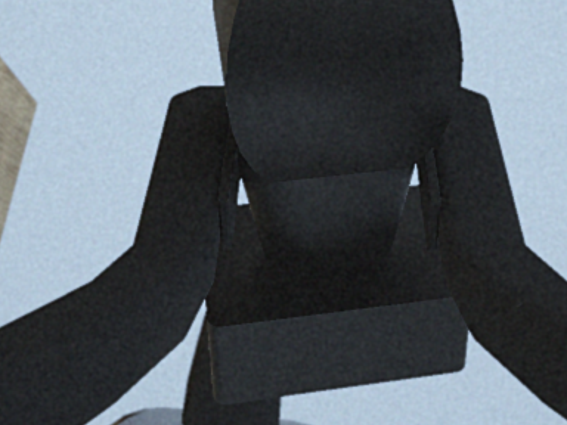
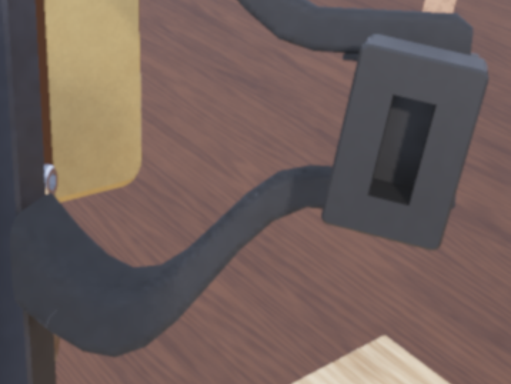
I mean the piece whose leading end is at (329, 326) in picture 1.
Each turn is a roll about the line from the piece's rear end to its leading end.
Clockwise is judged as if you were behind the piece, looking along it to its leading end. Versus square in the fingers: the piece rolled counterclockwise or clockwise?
Counterclockwise
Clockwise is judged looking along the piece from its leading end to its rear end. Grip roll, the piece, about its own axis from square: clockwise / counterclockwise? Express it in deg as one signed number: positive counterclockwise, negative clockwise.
-10
